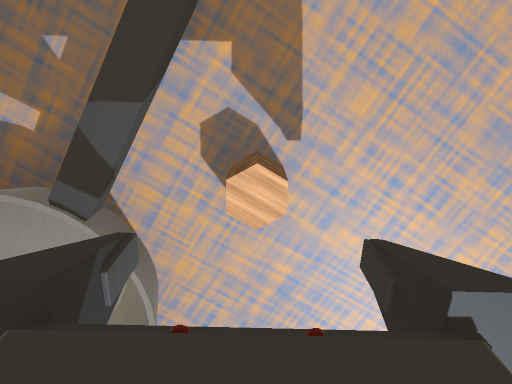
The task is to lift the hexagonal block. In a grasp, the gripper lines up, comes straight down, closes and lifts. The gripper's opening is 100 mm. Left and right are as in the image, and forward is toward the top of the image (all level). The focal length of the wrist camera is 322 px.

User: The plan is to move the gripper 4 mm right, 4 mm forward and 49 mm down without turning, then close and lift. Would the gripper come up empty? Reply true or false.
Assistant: false
